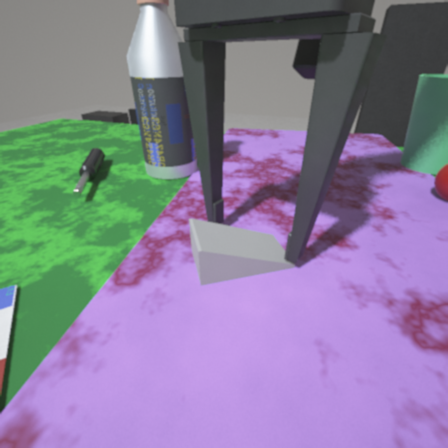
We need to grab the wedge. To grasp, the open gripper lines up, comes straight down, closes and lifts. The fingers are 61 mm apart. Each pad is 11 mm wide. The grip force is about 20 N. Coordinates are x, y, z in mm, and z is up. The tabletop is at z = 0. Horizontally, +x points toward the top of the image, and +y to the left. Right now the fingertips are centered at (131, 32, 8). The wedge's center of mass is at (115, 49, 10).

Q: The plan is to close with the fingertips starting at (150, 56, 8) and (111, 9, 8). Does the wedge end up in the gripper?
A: No
